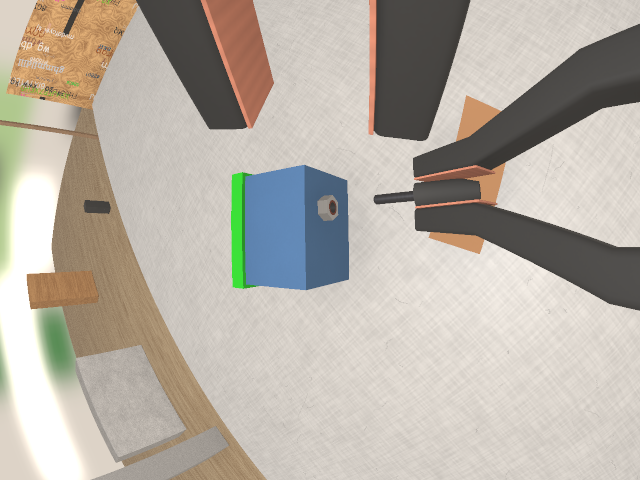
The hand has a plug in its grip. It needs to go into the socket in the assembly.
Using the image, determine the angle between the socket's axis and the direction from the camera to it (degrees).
60.9 degrees
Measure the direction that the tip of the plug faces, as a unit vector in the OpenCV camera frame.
[-0.83, 0.04, 0.56]
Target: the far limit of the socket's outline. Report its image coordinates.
(335, 207)
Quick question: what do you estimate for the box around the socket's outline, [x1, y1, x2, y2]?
[330, 202, 335, 213]
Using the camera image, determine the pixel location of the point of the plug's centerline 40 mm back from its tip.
(472, 190)
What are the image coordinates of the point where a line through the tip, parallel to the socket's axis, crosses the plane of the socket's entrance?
(334, 203)
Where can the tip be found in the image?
(374, 199)
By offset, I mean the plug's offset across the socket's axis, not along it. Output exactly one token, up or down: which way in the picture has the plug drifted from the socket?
up
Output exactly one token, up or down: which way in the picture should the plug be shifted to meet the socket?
down
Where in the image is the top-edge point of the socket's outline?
(332, 202)
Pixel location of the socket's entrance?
(332, 207)
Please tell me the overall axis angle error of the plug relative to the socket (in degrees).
2.7 degrees
